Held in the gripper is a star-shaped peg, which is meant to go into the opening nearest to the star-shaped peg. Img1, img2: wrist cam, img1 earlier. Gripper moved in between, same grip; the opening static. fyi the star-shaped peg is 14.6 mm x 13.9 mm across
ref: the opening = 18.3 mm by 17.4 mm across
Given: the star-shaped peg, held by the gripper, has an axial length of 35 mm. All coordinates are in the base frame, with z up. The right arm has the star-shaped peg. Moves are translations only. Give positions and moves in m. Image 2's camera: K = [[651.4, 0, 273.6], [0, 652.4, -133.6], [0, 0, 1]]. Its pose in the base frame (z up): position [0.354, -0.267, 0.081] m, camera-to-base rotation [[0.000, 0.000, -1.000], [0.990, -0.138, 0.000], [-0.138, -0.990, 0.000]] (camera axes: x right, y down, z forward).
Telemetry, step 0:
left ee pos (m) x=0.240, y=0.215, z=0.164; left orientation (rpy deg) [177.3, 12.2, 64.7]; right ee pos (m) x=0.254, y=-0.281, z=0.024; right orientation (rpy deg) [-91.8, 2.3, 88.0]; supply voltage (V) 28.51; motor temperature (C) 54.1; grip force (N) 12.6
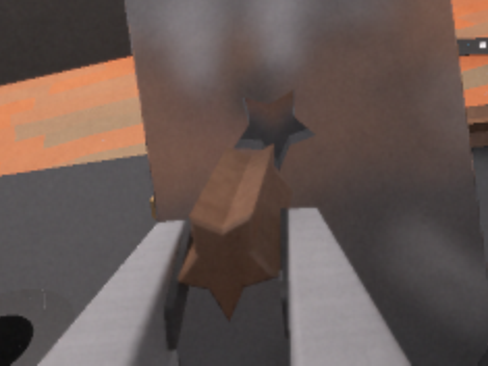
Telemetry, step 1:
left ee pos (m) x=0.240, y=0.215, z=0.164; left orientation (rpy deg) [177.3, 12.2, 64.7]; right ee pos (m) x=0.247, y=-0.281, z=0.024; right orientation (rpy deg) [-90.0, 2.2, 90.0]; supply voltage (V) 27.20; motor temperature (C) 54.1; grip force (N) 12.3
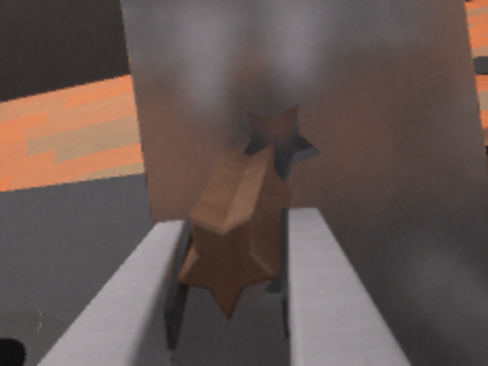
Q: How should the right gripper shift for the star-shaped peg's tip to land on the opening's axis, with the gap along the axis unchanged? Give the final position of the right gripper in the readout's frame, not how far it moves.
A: x=0.247, y=-0.276, z=0.025
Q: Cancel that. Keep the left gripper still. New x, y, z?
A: x=0.240, y=0.215, z=0.164
